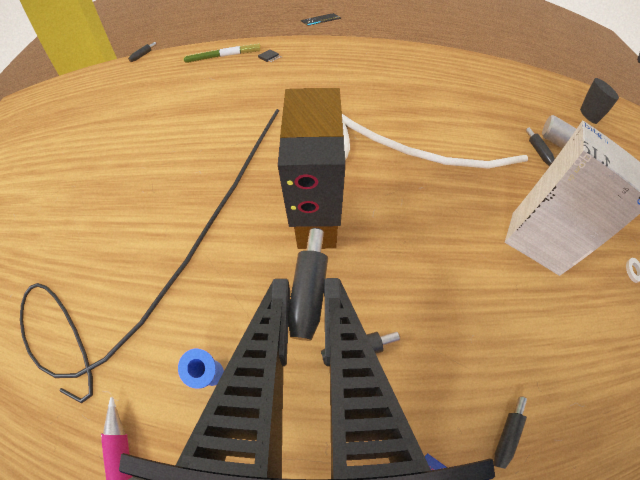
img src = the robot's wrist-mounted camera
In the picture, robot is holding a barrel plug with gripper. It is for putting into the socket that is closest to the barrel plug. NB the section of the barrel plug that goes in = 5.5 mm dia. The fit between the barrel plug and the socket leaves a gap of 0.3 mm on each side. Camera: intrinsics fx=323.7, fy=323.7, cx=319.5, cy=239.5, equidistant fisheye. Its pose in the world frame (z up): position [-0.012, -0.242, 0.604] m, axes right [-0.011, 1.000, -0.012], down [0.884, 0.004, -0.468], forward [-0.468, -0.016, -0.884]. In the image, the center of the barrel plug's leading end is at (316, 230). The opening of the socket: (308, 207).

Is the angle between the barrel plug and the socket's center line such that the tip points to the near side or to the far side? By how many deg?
3.5 degrees to the near side

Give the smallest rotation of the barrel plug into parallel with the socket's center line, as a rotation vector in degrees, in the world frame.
[0, -3, 8]

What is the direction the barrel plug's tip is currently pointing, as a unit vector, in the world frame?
[-0.99, 0.12, 0.05]

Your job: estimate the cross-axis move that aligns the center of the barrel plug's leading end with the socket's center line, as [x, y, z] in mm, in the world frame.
[0.1, -3.4, 0.2]

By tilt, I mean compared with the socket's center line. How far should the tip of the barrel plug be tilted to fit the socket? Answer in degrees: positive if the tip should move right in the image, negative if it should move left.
-7.8°

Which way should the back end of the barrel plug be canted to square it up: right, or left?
It should be canted right.

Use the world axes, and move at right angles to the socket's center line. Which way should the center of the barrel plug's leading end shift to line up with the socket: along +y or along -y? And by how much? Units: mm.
3.4 mm -y
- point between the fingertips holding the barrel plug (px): (306, 285)
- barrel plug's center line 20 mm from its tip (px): (309, 279)
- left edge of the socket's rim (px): (300, 207)
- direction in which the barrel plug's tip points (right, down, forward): [0.13, -0.90, 0.41]
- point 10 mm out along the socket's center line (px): (308, 228)
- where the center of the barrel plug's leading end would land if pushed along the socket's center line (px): (316, 207)
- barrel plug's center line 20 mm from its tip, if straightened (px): (317, 278)
